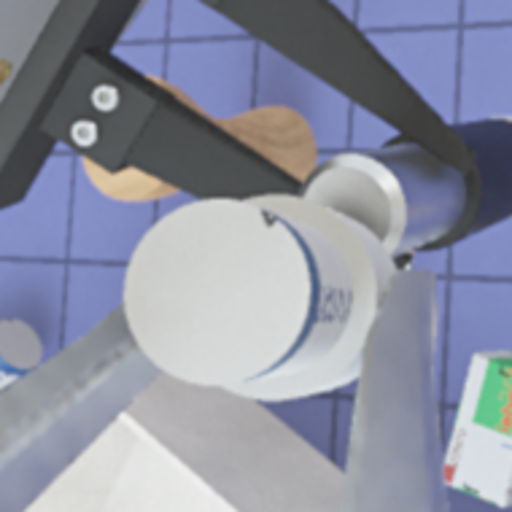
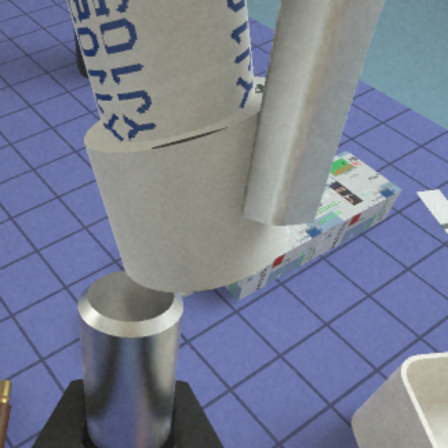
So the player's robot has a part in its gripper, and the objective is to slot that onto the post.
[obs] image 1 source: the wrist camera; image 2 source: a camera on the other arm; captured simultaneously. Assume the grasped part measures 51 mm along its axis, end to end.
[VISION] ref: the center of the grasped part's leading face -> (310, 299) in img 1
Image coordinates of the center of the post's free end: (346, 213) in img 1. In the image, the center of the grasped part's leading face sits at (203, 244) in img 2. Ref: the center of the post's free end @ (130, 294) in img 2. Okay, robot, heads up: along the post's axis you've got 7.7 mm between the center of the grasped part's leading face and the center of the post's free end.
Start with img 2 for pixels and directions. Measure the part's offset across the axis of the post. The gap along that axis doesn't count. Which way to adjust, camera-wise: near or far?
Near.
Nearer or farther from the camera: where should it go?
nearer
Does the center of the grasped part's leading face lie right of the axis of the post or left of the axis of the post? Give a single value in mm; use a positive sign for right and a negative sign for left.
12.4
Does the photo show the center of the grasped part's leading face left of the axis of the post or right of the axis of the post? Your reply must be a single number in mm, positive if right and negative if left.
12.4
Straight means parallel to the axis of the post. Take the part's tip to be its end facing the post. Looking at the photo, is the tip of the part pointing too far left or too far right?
It's pointing too far right.
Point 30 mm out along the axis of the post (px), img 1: (267, 237)
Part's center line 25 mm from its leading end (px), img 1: (271, 296)
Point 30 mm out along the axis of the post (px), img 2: (133, 121)
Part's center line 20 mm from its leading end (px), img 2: (181, 132)
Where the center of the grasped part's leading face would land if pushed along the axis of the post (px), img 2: (198, 280)
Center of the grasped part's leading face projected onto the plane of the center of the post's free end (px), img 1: (329, 291)
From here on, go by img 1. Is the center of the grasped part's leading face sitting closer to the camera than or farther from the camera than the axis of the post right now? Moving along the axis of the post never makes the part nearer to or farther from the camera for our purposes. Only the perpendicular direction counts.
Farther
